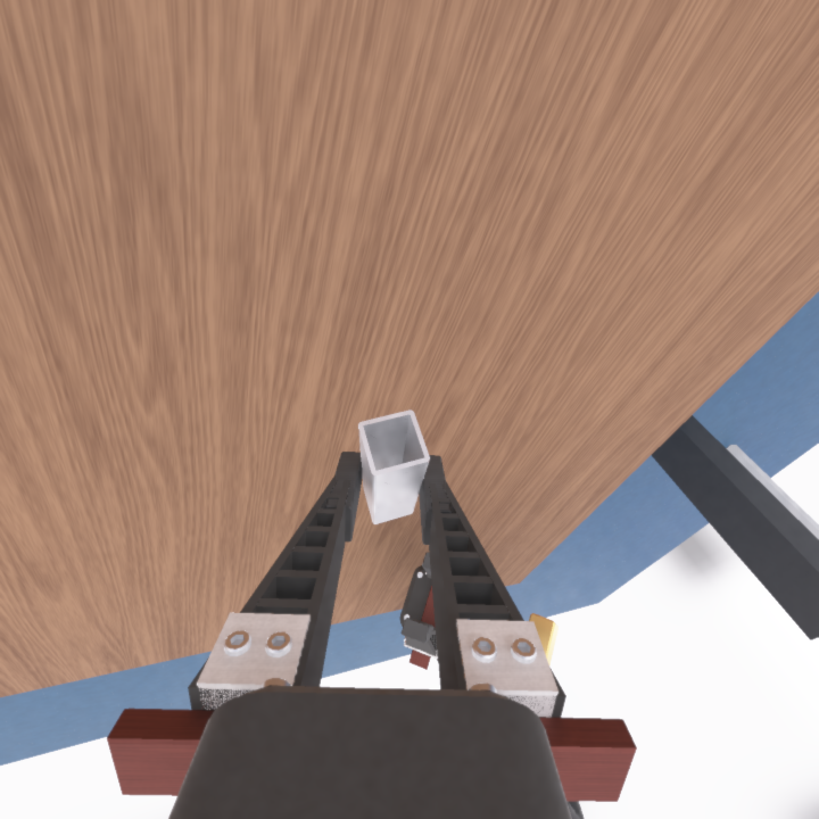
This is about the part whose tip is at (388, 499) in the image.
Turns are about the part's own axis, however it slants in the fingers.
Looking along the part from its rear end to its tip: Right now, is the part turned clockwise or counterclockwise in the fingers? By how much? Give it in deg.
18.6° counterclockwise
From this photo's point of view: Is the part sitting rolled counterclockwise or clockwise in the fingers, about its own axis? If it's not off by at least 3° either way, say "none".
Counterclockwise
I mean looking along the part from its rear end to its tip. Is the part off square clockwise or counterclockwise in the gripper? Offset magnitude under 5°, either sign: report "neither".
Counterclockwise
